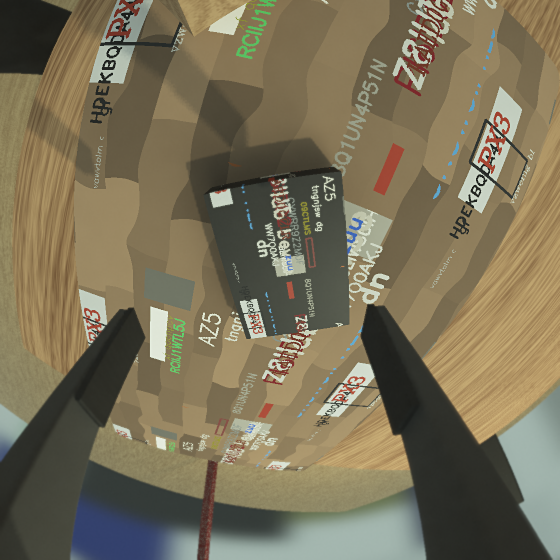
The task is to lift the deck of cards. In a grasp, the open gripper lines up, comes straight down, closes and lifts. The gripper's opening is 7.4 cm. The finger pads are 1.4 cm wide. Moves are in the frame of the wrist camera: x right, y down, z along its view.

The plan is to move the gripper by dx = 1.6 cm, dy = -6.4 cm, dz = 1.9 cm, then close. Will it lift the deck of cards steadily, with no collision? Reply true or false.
false

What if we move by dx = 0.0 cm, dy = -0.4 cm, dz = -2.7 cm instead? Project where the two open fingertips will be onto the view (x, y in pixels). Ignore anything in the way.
[88, 322] and [400, 320]

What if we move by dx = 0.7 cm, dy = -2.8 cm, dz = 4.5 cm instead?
[198, 253] and [349, 249]
